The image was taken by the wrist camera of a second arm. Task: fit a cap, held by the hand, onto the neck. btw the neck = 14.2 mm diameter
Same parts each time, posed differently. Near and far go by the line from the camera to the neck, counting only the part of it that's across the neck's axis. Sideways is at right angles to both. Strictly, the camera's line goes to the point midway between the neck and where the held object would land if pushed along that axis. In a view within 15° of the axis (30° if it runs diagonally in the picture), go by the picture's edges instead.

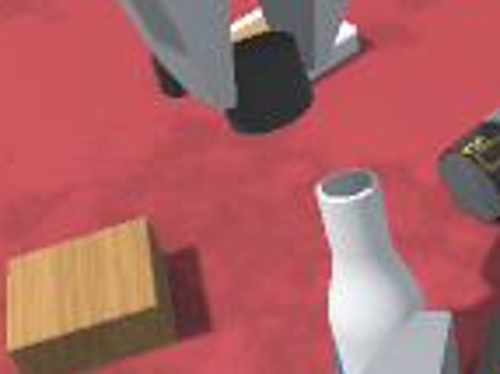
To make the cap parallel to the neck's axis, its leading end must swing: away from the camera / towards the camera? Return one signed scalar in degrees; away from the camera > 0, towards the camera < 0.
-4

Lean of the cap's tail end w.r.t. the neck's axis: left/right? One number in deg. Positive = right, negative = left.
-7

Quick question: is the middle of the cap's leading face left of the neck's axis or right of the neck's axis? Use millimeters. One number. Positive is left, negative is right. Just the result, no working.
13

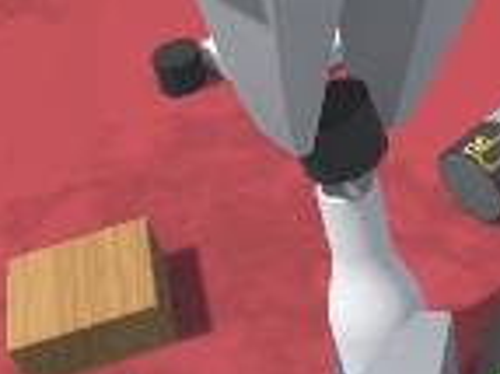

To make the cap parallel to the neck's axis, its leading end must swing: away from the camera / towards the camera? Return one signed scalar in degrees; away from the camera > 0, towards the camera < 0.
-6

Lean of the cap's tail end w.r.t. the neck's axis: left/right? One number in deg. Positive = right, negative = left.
-11

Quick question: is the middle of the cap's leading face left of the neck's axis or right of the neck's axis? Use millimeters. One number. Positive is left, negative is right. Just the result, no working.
-1

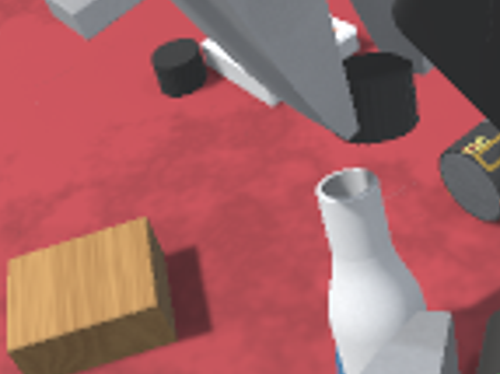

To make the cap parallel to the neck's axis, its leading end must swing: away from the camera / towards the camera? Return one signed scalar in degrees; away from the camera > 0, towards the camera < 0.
1

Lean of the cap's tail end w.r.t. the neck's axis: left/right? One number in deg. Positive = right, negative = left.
2

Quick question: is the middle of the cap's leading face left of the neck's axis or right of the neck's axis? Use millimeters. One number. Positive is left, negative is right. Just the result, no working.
-9

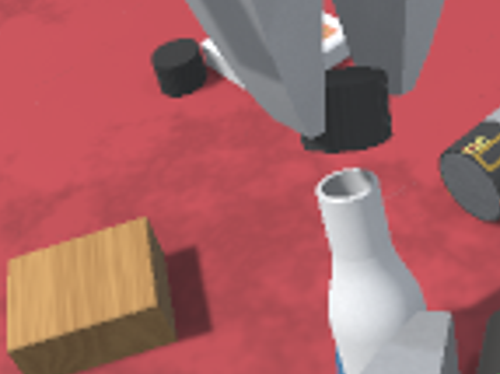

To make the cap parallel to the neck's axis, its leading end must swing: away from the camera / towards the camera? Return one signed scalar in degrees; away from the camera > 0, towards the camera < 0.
11

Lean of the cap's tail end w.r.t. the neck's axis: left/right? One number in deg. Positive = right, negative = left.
5

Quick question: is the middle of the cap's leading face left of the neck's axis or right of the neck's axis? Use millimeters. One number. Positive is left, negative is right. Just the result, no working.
-2

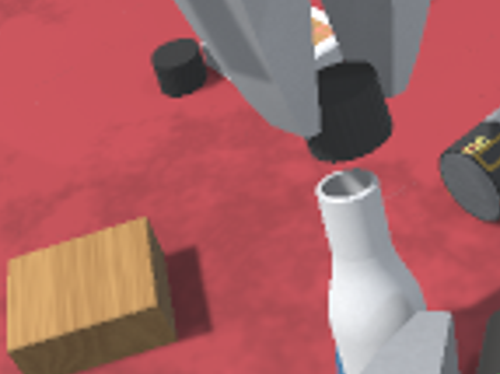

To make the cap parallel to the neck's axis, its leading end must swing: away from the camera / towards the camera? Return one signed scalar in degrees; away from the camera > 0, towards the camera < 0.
-3

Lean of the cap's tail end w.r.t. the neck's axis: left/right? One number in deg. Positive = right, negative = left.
-7

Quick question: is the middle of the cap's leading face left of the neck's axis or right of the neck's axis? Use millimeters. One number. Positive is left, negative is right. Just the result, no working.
-3

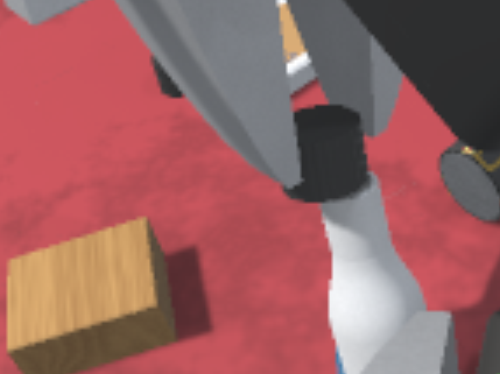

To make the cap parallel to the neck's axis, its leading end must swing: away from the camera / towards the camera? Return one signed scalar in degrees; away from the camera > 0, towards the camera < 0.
1

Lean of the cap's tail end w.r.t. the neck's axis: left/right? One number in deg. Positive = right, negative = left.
3

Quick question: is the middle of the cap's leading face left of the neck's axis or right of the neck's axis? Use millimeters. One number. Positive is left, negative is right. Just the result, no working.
5

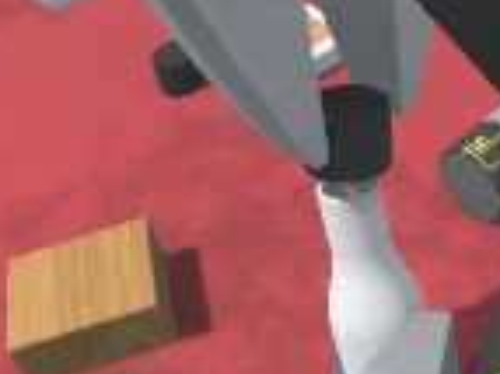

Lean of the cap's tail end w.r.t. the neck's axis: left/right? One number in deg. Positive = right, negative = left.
6

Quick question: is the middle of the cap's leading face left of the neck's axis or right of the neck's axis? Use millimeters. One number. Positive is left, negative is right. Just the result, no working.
-2

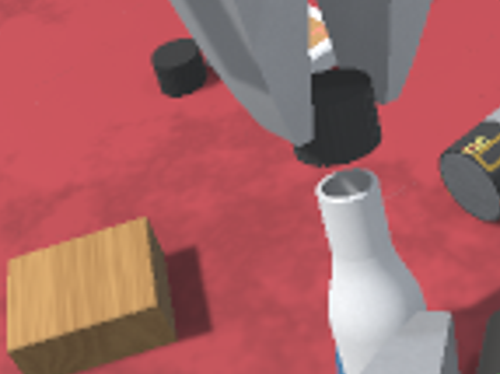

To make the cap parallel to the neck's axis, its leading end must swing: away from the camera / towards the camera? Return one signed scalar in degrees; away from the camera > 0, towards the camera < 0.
0

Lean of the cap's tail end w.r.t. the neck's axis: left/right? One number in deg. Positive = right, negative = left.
0

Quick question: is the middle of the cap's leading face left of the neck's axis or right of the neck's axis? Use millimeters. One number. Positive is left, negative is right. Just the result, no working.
0
